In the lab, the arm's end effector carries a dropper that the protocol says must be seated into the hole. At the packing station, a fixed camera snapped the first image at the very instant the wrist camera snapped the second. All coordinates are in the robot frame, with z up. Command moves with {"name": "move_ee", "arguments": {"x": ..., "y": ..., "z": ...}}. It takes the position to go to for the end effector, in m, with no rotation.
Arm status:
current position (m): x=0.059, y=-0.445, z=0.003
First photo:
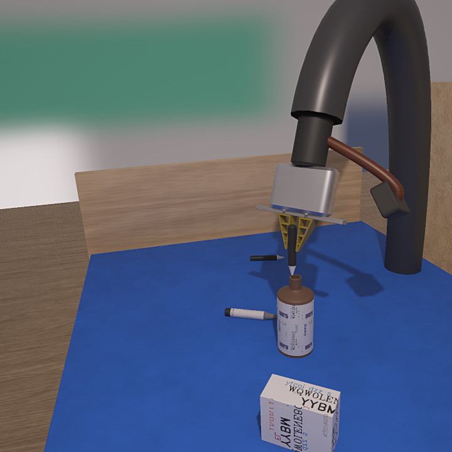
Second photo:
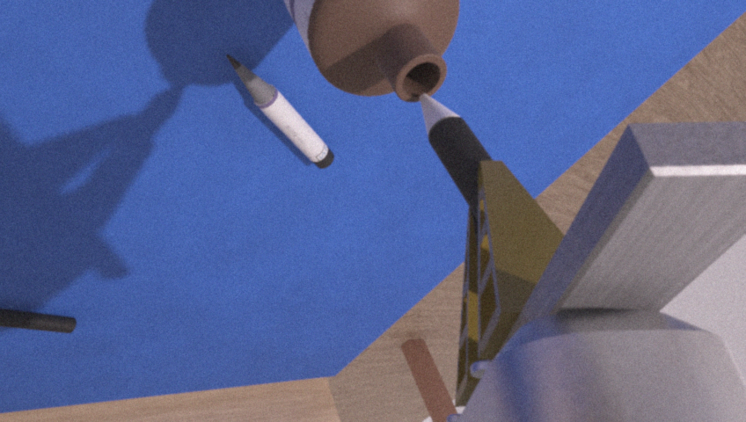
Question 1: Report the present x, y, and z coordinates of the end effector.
x=0.059, y=-0.445, z=0.003

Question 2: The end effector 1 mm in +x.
{"name": "move_ee", "arguments": {"x": 0.060, "y": -0.445, "z": 0.003}}
